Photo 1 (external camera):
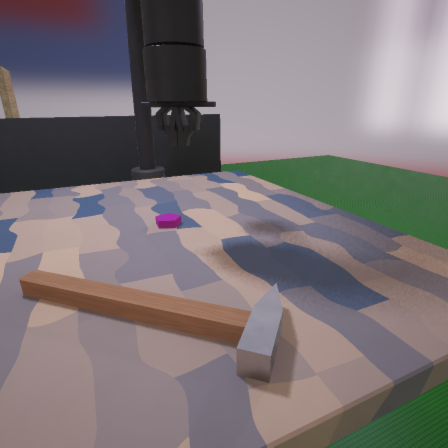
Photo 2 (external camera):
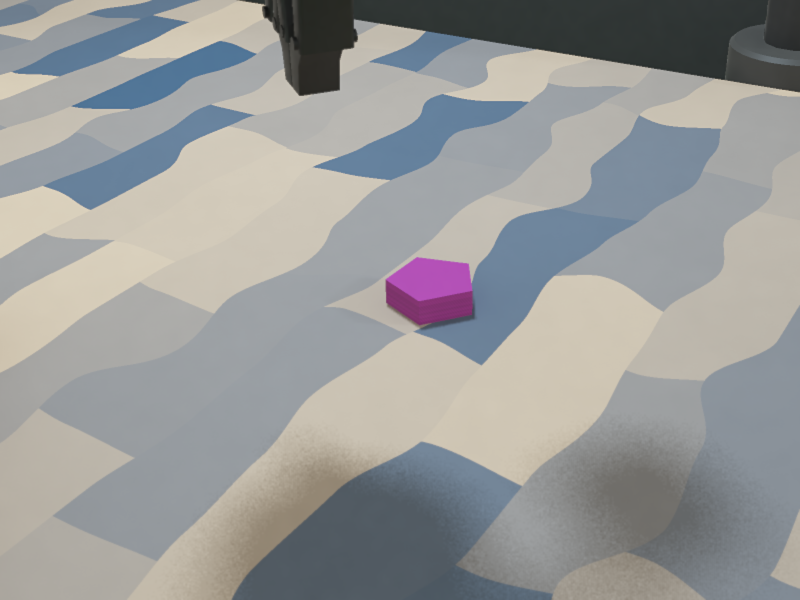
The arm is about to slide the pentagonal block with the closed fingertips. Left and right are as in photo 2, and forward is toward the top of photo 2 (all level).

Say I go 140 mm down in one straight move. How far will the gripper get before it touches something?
About 134 mm
